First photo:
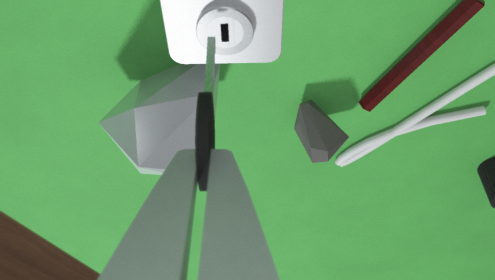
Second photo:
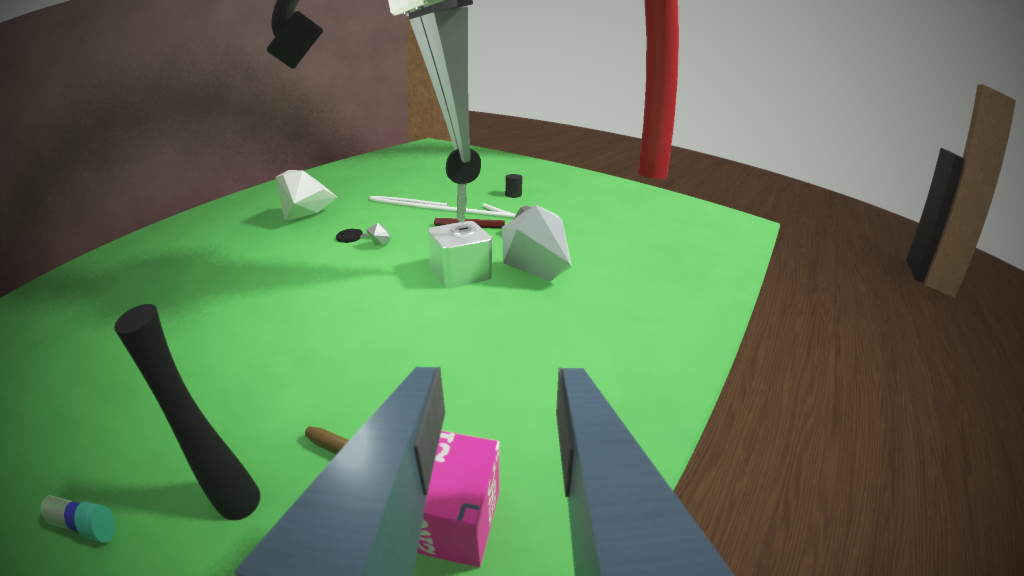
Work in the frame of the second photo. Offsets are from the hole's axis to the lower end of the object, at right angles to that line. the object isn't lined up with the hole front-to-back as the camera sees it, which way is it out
forward, toward the camera

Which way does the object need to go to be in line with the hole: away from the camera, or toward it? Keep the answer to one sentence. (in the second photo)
It needs to go away from the camera.

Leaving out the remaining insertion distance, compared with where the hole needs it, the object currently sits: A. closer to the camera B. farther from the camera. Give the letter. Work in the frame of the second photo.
A

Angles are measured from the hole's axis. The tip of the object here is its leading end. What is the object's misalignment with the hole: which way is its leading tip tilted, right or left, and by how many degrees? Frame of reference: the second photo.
Left, 3 degrees

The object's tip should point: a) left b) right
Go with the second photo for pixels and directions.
b

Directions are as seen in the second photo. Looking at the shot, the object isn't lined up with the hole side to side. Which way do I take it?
Right

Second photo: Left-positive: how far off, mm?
1.5 mm
